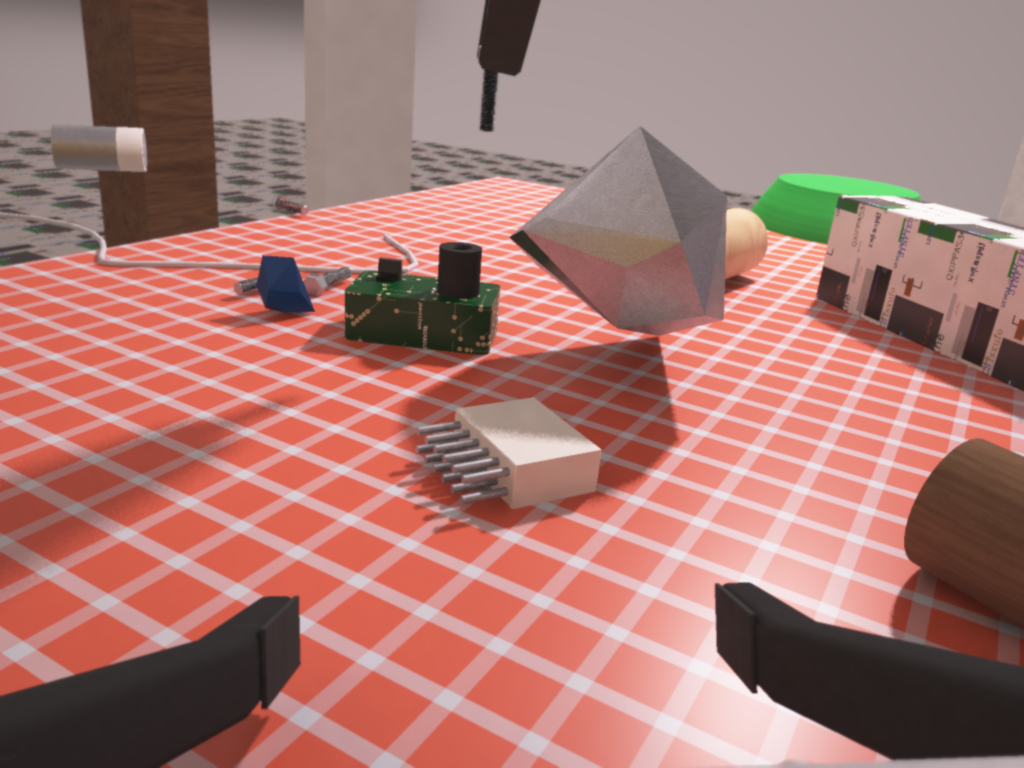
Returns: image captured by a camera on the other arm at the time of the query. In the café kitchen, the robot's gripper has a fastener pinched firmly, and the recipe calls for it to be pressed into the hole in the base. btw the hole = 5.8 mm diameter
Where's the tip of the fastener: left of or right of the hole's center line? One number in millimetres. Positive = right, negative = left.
+5.9
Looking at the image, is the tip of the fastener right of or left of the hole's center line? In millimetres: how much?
5.9 mm right
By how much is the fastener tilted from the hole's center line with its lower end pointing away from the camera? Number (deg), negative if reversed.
+6
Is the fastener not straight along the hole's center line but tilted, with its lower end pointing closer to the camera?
No
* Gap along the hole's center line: 37.5 mm
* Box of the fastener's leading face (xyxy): [478, 128, 494, 132]
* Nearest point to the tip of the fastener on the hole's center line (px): x=467, y=129
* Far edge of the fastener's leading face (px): x=486, y=128
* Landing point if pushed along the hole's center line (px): x=478, y=248
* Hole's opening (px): x=460, y=247
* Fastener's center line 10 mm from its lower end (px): x=489, y=97
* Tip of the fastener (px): x=486, y=130
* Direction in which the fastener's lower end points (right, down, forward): [-0.09, 0.88, 0.48]
